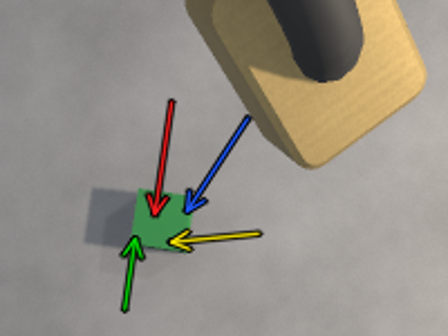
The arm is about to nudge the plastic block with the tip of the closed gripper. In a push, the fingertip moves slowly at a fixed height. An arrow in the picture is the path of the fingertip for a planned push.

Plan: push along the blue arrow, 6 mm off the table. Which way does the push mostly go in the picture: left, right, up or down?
down

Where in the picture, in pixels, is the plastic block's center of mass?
(162, 221)

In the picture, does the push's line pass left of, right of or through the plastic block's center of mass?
Right of it

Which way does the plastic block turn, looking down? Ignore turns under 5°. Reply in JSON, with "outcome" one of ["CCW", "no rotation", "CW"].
{"outcome": "CW"}
